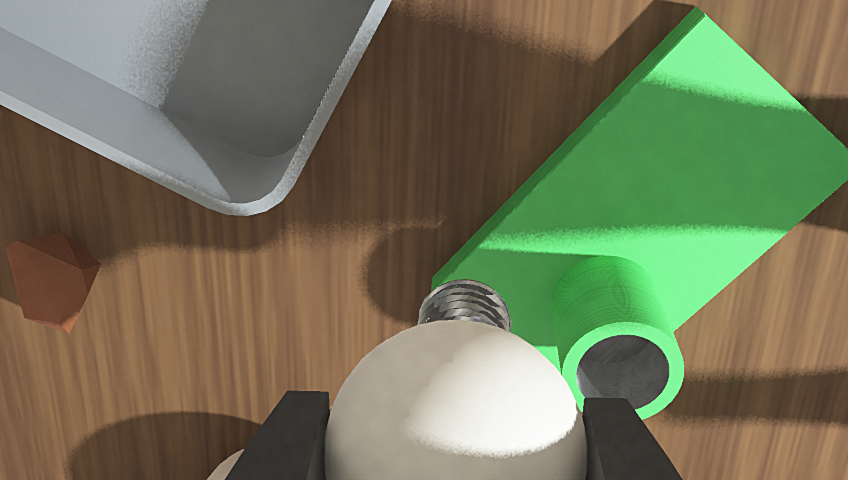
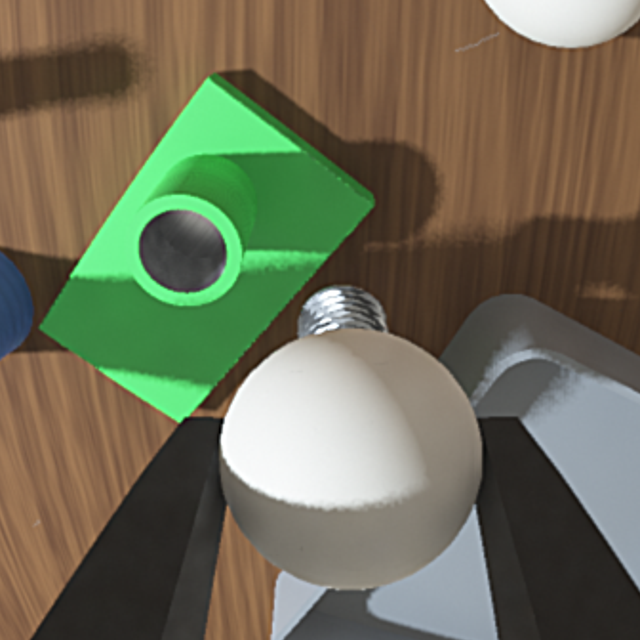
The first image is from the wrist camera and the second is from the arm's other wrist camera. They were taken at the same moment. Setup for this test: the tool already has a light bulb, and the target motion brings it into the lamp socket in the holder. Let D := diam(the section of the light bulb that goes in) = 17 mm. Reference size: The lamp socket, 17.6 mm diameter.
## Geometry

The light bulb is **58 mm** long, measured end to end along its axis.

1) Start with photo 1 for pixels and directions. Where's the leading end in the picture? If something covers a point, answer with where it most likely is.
(465, 317)
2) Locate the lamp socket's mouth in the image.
(622, 374)
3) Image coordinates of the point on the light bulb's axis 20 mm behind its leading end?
(460, 378)
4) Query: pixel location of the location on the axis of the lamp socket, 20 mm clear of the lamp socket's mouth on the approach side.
(639, 440)
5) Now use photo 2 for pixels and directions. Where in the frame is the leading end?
(342, 322)
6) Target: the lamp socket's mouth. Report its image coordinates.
(182, 252)
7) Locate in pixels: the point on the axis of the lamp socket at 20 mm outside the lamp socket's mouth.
(157, 301)
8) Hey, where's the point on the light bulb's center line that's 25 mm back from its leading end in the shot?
(347, 401)
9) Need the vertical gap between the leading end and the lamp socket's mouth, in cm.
0.32
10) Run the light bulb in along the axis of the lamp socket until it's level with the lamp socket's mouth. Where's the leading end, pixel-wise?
(342, 313)
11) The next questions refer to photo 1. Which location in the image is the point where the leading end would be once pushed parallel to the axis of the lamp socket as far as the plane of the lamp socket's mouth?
(465, 308)
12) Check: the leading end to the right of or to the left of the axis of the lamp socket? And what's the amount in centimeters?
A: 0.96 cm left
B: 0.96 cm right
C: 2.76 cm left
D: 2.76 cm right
C
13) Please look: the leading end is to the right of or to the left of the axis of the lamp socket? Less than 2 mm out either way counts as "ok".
left
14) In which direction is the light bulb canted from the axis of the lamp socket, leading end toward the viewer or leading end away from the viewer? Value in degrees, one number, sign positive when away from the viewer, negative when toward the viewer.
1
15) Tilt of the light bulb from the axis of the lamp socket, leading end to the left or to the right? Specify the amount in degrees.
1 degree right
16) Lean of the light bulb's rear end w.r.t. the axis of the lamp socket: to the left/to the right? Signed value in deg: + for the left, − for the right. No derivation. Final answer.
1
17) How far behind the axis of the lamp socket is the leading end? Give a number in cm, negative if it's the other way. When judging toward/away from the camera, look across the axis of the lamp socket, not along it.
-1.83
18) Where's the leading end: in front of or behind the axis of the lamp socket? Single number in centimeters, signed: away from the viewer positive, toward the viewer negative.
-1.83
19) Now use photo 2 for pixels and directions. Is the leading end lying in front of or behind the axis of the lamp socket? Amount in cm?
0.53 cm behind
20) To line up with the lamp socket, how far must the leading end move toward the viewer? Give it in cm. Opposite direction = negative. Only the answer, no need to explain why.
0.53
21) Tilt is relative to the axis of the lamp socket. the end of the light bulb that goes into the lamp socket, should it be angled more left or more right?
right
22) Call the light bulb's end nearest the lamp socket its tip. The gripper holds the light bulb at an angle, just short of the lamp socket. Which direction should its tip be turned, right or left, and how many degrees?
Right, 2 degrees
